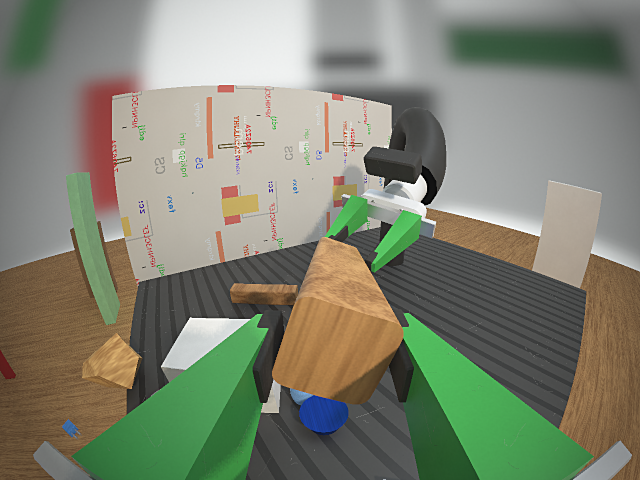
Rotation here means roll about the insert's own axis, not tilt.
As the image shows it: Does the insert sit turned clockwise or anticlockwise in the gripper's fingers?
Clockwise
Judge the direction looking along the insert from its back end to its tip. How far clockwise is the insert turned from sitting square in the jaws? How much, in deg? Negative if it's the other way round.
+20
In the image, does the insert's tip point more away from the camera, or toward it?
Away
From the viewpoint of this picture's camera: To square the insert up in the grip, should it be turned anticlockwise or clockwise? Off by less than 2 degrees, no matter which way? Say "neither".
Anticlockwise
